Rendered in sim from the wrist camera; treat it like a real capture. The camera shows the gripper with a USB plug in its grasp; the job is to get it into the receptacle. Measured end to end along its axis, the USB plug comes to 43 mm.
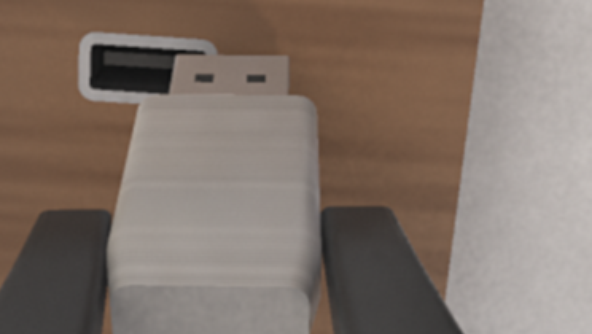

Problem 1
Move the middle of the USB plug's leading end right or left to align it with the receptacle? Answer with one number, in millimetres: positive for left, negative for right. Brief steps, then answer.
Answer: Tip at (232, 73), receptacle at (147, 70)
Gap along the axis ≈ 2.1 mm
Pushed straight in, it lands at (232, 70)
Its miss has a component of 85.2 px right
Scale that way ≈ 9.24 px/mm
Offset = 85.2 / 9.24 = 9.2 mm
Final answer: 9.2

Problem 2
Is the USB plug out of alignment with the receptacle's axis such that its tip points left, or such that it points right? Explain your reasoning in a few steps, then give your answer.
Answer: Tip at (232, 73)
30 mm back along its center line: (218, 227)
If it were straight, that would be at (232, 134)
The difference has a component of 13.9 px left
At about 11.8 px/mm, that's 13.9 / 11.8 = 1.2 mm
Its tail end leans asin(1.2 / 30) = 2° that way, so its tip points right
Final answer: Right

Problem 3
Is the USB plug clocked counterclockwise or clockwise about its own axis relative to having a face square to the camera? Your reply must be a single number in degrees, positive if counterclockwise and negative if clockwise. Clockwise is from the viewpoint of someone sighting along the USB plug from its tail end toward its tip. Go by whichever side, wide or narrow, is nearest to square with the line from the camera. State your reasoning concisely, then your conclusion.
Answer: Across its tip, its midline runs from (176, 73) to (289, 73)
Square to the camera, that would run from (176, 68) to (288, 78)
So it's rolled about 6° counterclockwise
Final answer: 6

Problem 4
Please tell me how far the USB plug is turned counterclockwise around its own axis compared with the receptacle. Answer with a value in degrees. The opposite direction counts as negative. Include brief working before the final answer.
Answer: Across its tip, its midline runs from (176, 73) to (289, 73)
Matched to the receptacle, that would run from (176, 69) to (289, 77)
So it's rolled about 4° counterclockwise
Final answer: 4

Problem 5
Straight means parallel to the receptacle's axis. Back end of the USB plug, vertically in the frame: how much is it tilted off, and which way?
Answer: 16°, down
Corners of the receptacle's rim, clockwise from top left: (90, 43), (206, 51), (204, 97), (89, 89)
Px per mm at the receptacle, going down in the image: 9.2
